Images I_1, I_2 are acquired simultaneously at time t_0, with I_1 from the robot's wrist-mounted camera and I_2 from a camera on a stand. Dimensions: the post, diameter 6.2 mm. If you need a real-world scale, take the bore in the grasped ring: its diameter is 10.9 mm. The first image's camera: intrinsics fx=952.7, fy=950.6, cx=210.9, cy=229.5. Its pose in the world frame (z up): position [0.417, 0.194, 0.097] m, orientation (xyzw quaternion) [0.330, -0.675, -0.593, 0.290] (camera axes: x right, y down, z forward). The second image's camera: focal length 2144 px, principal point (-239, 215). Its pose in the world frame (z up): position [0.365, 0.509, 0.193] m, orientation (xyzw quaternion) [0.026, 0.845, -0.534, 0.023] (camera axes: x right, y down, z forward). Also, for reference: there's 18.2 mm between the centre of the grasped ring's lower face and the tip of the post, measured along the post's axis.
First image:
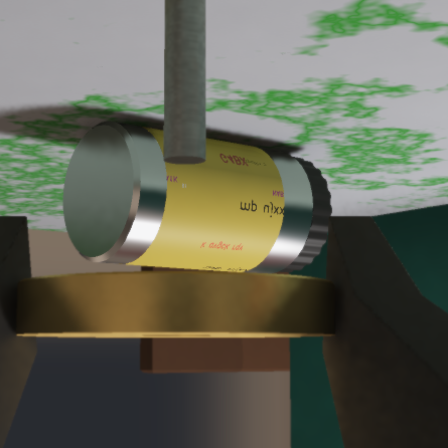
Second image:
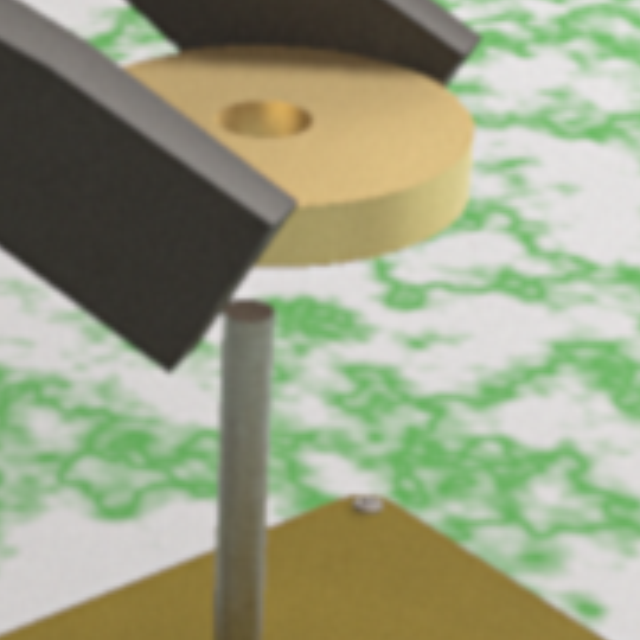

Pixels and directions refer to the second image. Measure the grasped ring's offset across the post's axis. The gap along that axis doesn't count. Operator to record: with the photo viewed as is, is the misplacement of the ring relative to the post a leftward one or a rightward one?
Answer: Rightward
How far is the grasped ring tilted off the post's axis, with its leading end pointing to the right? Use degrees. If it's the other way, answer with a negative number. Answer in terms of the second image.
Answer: 0
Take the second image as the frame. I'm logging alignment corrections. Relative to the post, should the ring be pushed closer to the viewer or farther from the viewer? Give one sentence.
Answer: It should be pushed farther from the viewer.
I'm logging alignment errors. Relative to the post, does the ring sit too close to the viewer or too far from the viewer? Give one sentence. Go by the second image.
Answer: It sits too close to the viewer.
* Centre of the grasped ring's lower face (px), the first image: (176, 283)
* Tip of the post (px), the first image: (184, 160)
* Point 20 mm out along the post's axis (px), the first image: (184, 295)
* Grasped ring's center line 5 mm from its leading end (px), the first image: (176, 318)
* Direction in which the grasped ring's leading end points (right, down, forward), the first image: [0.00, -0.99, 0.13]
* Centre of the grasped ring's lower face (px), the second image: (261, 179)
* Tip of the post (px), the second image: (248, 310)
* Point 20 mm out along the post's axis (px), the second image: (253, 158)
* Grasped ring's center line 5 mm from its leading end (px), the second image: (263, 139)
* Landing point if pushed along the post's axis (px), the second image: (256, 317)
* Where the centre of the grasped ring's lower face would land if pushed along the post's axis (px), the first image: (177, 162)
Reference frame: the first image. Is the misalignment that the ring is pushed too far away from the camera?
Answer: Yes
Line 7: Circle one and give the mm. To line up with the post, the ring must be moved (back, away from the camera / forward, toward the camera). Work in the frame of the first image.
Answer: Forward, toward the camera, 2 mm
